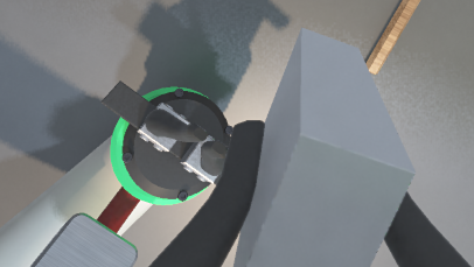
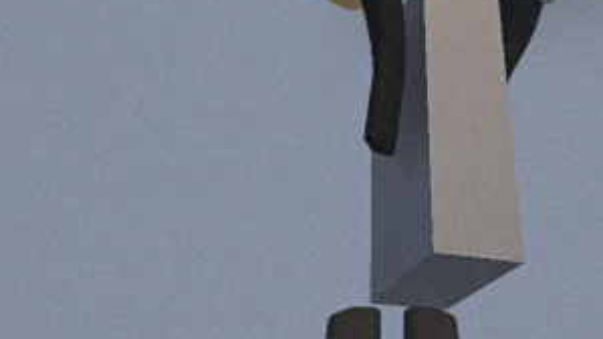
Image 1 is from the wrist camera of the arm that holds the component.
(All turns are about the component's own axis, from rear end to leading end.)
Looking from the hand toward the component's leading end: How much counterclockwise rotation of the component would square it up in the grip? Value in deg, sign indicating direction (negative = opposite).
21
